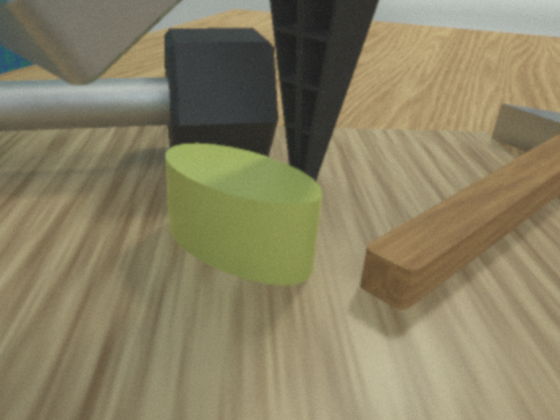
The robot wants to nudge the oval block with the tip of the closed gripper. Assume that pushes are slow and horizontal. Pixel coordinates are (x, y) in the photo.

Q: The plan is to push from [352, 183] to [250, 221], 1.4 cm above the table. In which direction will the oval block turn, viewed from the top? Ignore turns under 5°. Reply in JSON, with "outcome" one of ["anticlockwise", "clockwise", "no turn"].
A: {"outcome": "clockwise"}
